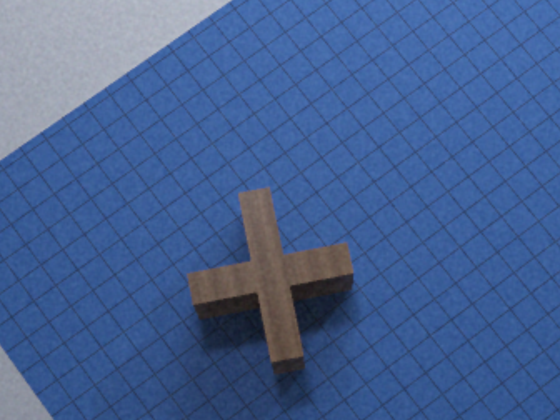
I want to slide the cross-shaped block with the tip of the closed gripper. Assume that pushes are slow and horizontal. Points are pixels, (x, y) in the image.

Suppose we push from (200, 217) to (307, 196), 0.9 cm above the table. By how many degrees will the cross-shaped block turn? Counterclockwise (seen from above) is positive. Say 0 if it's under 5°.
-43
